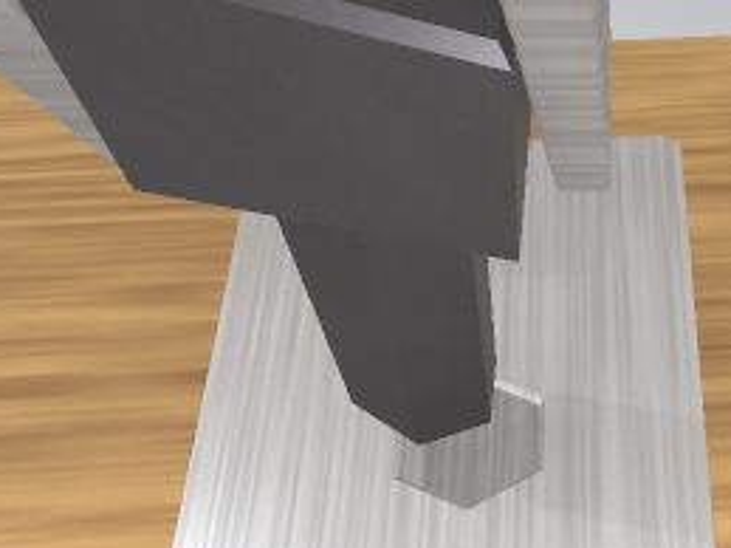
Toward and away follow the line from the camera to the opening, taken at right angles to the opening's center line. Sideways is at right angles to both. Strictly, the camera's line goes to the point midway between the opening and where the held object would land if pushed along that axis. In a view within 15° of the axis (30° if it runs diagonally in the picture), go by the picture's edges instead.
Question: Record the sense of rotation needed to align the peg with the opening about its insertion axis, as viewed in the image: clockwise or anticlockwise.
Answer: anticlockwise
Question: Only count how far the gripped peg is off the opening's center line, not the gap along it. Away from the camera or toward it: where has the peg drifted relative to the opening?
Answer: Away from it
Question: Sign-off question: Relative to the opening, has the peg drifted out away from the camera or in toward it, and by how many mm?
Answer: Out away from the camera, 3 mm
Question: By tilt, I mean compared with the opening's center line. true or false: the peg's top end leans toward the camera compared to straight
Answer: true
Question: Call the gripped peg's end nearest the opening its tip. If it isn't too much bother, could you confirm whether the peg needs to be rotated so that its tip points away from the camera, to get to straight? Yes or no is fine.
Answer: No
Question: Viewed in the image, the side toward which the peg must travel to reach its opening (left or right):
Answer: Right
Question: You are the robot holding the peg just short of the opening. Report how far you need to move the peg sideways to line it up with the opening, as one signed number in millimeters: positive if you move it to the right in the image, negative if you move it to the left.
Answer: +2 mm
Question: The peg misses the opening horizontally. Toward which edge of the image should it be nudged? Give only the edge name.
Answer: right
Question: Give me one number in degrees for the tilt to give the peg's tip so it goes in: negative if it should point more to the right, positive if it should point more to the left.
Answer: -10°
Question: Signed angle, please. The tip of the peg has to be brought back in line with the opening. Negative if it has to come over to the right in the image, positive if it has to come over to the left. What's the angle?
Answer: -10°
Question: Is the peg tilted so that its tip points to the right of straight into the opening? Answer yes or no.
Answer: no
